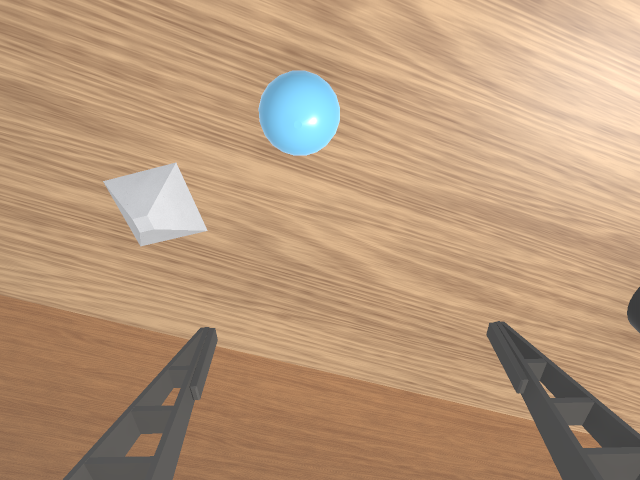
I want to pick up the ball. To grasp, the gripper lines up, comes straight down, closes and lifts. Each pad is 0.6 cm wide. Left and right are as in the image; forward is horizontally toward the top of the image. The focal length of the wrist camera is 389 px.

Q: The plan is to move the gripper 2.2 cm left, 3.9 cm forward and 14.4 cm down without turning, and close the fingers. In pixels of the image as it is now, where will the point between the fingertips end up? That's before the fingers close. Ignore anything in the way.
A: (301, 116)

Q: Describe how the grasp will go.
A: It's held firmly, and lifts cleanly.
